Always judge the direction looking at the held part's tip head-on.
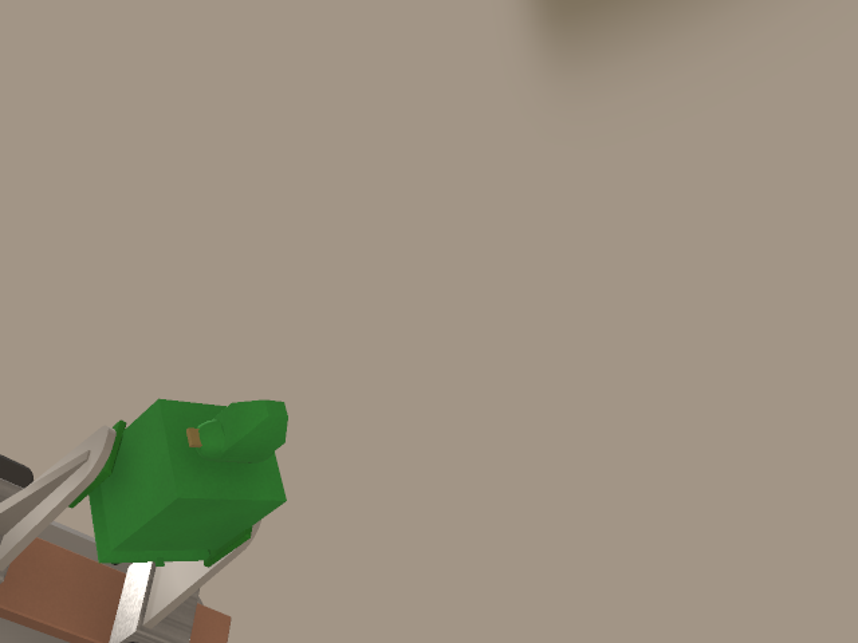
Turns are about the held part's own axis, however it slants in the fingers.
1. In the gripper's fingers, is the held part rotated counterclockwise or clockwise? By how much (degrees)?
Counterclockwise, 24.2°
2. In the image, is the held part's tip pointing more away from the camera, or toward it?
Toward
